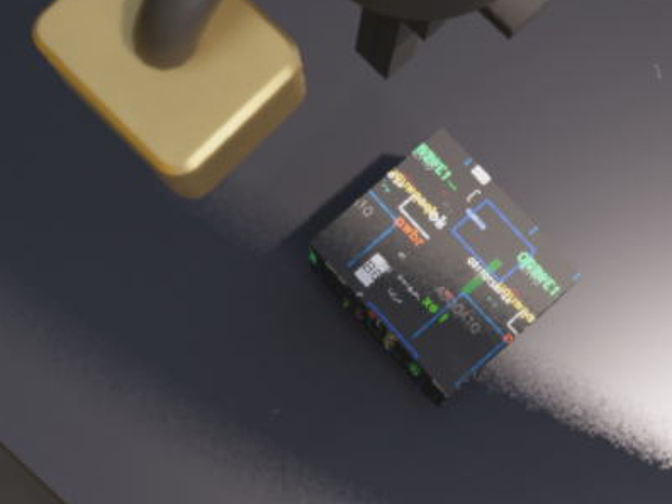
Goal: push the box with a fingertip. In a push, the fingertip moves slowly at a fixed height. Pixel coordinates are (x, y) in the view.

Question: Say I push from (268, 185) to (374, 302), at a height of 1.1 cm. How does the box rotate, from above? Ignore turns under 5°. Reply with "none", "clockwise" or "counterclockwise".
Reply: counterclockwise
